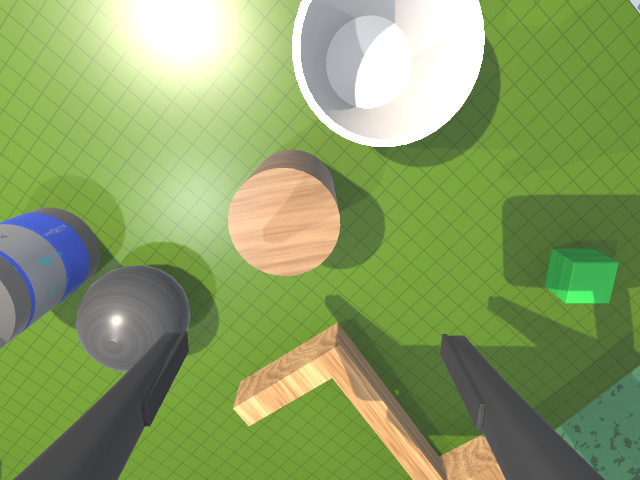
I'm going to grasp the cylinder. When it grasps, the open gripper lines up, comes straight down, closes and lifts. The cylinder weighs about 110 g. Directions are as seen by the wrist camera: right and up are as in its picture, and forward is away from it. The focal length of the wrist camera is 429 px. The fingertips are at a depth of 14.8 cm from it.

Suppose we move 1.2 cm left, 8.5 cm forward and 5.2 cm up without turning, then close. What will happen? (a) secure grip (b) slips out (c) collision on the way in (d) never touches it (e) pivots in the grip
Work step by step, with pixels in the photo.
Open fingertips: [214, 208] and [374, 210]
Their height above the table: 4.9 cm
Way in: clear.
The fingers overlap it by 2.9 cm from their tips.
Width at the pads: 5.3 cm
Once gripped, the pads press on it head-on.
Weight: about 110 g
Center of mass: [289, 205], 0.0 cm horizontally from the middle of where it's gripped
The pads can hold that.
Answer: a
